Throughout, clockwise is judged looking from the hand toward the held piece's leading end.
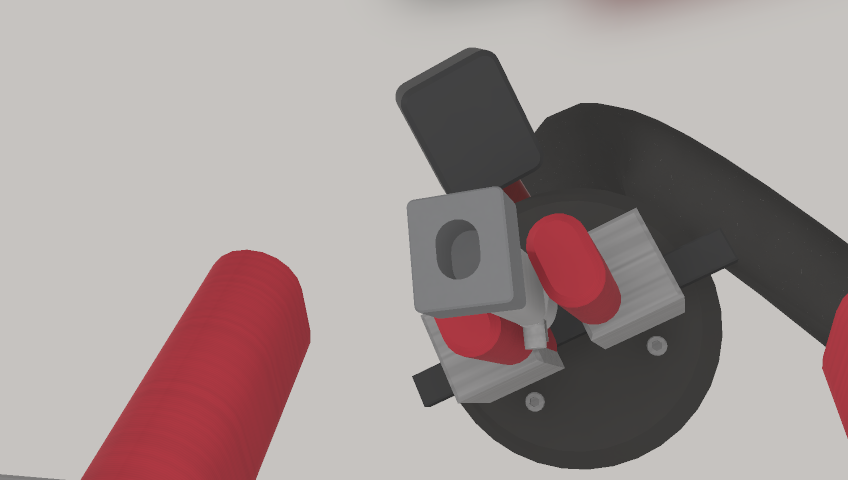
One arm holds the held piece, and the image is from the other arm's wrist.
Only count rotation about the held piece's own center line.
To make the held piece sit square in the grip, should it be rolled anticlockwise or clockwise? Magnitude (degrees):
19 degrees clockwise
